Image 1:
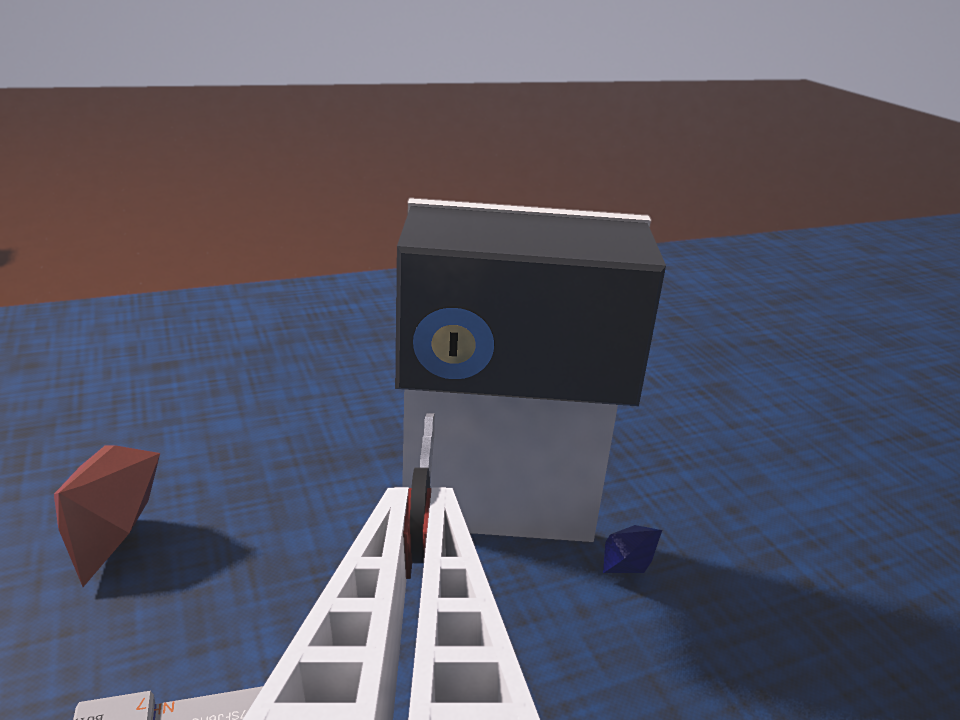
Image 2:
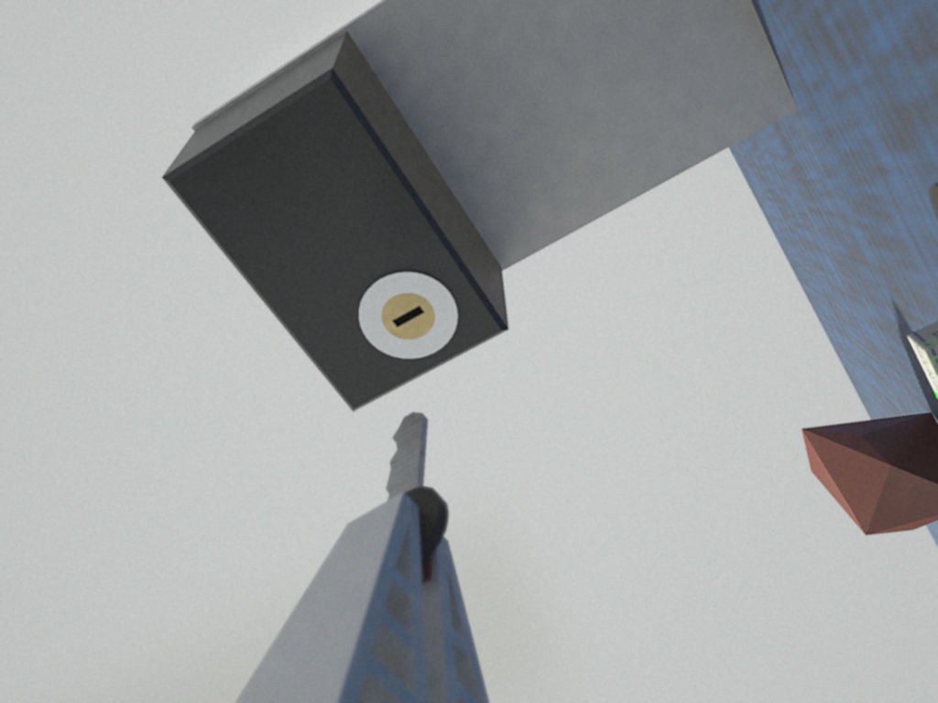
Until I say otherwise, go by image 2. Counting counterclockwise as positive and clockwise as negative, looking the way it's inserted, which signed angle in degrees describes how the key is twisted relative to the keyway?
4°

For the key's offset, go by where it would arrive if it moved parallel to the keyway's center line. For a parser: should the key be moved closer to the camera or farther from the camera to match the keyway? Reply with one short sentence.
It should be moved closer to the camera.

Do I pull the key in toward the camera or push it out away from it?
Pull it in toward the camera, 3 mm.

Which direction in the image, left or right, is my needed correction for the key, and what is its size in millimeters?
Left, 2 mm
